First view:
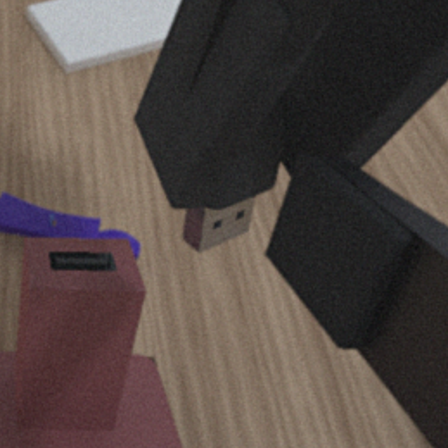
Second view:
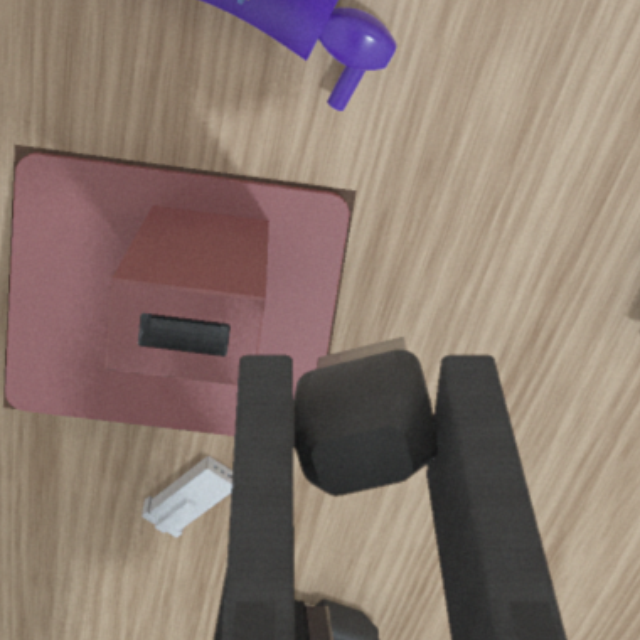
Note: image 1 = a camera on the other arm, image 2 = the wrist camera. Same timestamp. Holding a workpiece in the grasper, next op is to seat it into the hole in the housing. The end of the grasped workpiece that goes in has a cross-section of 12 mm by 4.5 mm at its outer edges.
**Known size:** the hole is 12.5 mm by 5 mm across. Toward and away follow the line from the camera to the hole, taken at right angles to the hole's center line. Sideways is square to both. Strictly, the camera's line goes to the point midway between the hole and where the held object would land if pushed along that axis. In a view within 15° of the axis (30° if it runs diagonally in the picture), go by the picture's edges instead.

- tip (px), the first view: [215, 236]
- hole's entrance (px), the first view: [82, 261]
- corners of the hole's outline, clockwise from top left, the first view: [47, 251], [112, 252], [117, 271], [50, 270]
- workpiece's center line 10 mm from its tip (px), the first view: [222, 194]
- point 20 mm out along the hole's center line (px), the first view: [94, 177]
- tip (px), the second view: [364, 361]
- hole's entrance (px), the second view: [184, 334]
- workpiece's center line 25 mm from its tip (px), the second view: [362, 443]
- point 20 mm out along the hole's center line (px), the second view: [168, 394]
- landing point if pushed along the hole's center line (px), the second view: [361, 346]
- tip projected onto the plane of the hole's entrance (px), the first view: [208, 257]
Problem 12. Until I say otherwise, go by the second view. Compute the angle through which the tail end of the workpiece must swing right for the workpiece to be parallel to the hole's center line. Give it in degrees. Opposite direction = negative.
5
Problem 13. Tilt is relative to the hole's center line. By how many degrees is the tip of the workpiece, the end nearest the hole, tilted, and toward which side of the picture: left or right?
5° to the right
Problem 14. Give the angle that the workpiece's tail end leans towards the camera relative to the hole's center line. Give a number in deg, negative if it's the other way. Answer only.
1
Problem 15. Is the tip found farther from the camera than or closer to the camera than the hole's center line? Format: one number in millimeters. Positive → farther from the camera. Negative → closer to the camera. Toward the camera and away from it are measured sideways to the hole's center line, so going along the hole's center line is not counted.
1.3
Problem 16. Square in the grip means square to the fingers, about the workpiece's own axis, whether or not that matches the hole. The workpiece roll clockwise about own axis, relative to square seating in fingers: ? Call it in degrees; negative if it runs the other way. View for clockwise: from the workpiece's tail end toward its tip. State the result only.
-17
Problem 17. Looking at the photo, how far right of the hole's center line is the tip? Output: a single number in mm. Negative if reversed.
24.6
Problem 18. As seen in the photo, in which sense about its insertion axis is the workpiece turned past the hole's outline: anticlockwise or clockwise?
anticlockwise
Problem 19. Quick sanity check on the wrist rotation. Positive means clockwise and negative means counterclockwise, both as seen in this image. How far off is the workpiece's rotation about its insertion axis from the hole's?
-25°
